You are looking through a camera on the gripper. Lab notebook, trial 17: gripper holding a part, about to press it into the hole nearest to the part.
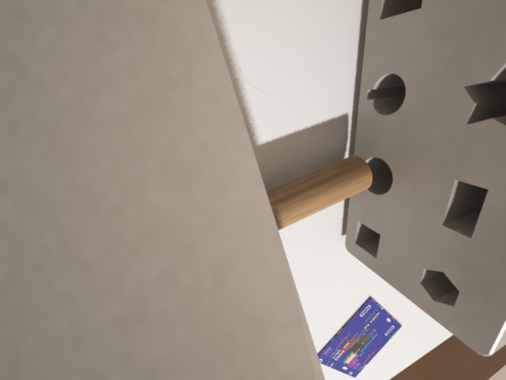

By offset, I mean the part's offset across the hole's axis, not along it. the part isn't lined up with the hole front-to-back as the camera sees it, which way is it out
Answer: back, away from the camera

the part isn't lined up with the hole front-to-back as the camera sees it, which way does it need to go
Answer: forward, toward the camera

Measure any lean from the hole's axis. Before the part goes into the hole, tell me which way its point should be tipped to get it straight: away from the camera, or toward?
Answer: Away

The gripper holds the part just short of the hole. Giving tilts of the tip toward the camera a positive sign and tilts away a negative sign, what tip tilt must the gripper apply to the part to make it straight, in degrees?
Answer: -4.6°

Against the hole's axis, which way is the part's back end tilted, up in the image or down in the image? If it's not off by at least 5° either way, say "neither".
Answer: Down

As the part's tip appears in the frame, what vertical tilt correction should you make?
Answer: Tip tilted down
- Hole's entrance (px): [375, 176]
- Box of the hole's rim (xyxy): [361, 157, 392, 194]
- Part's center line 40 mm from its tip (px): [294, 200]
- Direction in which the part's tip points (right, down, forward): [0.89, -0.37, 0.26]
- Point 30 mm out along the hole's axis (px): [329, 189]
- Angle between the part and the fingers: 66.1°
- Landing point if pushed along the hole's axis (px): [366, 170]
